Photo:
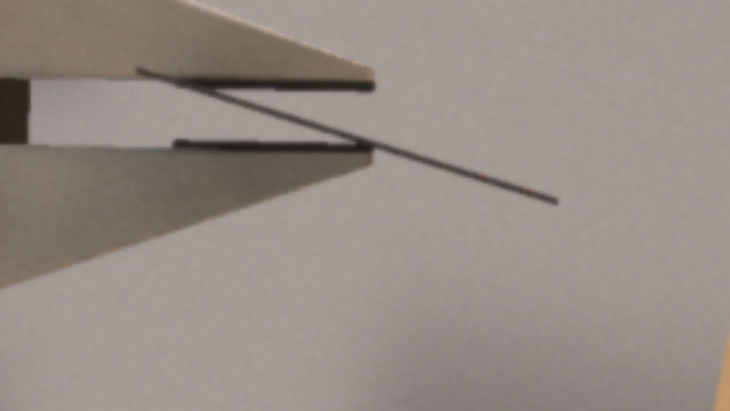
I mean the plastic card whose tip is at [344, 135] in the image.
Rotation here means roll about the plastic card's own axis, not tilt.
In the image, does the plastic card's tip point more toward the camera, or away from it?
toward
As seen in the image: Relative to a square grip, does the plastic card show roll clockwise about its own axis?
yes
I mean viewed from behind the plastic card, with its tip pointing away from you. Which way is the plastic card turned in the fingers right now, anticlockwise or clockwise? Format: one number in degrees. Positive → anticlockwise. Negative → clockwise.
16
